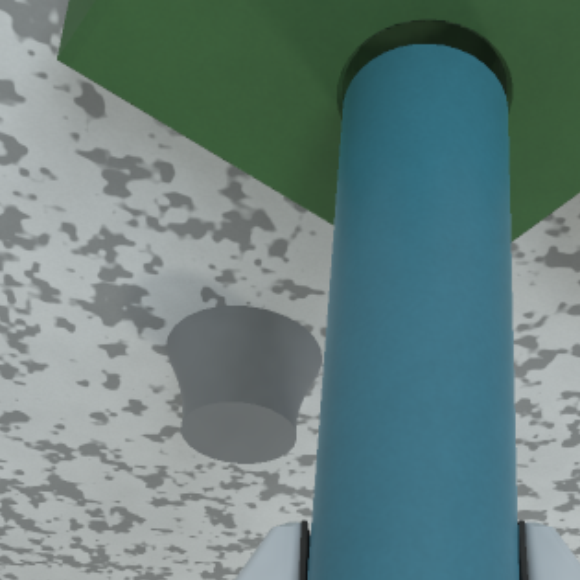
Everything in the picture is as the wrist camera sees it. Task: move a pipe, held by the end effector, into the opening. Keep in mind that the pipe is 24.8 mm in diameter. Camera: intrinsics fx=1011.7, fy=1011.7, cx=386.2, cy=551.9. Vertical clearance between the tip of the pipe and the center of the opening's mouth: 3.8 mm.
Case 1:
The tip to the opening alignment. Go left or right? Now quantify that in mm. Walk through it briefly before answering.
Tip at (424, 116), opening at (424, 99)
Gap along the axis ≈ 3.8 mm
Pushed straight in, it lands at (424, 99)
Its miss has a component of 0.0 px right
Scale that way ≈ 6.58 px/mm
Offset = 0.0 / 6.58 = 0.0 mm
=> 0.0 mm
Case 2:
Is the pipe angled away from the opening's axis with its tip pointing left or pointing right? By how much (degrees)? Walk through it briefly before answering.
Tip at (424, 116)
50 mm back along its center line: (417, 393)
If it were straight, that would be at (431, 393)
The difference has a component of 13.6 px left
At about 7.75 px/mm, that's 13.6 / 7.75 = 1.8 mm
Its tail end leans asin(1.8 / 50) = 2° that way, so its tip points right
=> Right, 2°
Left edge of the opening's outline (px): (342, 102)
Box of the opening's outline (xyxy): [341, 24, 507, 163]
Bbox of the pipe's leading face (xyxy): [342, 44, 507, 179]
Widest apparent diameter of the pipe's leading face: 165 px
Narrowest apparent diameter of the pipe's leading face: 135 px
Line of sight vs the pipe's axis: 41°
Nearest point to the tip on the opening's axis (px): (424, 116)
